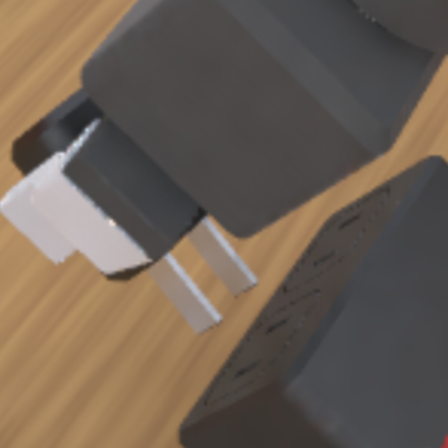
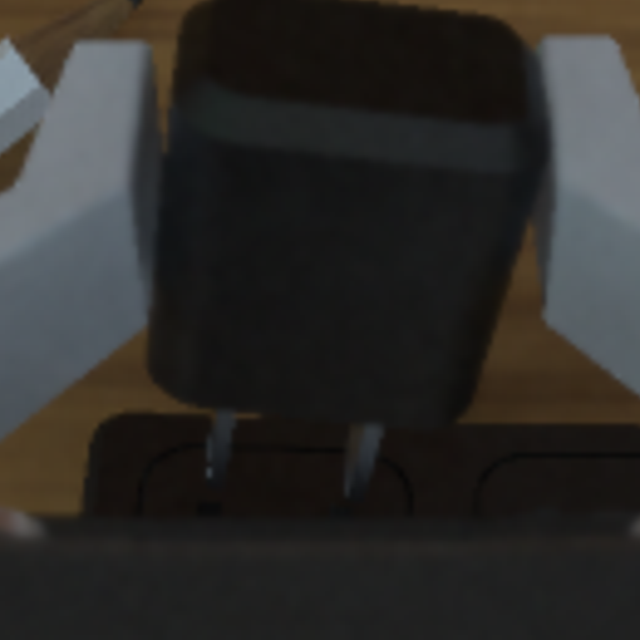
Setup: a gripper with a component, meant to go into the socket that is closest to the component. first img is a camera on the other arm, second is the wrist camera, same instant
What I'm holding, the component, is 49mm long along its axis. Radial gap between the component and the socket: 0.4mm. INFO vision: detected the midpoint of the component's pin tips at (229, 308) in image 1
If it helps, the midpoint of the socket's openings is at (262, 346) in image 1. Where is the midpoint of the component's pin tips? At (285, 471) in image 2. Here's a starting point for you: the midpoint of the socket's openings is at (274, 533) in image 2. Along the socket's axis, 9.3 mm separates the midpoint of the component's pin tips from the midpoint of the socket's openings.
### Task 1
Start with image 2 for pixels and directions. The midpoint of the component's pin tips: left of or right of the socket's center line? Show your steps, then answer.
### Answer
Leading end at (285, 471), socket at (274, 533)
Gap along the axis ≈ 9.3 mm
Pushed straight in, it lands at (283, 529)
Its miss has a component of 9.5 px right
Scale that way ≈ 10.44 px/mm
Offset = 9.5 / 10.44 = 0.9 mm
=> right

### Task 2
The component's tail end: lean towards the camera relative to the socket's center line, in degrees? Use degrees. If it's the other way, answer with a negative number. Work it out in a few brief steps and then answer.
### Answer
Leading end at (285, 471)
30 mm back along its center line: (332, 240)
If it were straight, that would be at (292, 237)
The difference has a component of 0.6 px towards the camera
At about 8.83 px/mm, that's 0.6 / 8.83 = 0.1 mm
Its tail end leans asin(0.1 / 30) = 0° that way
=> 0

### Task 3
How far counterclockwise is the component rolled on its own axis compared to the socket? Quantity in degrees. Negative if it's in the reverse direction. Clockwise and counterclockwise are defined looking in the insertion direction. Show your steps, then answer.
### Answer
Across its leading end, its midline runs from (208, 463) to (361, 478)
Matched to the socket, that would run from (208, 463) to (361, 478)
So it's rolled about 0°
=> 0
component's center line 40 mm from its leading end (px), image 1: (92, 138)
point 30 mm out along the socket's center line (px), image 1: (151, 229)
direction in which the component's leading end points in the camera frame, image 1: [0.62, 0.78, 0.06]
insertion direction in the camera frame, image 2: [-0.04, 0.80, 0.60]
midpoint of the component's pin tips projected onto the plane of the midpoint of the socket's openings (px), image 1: (263, 344)
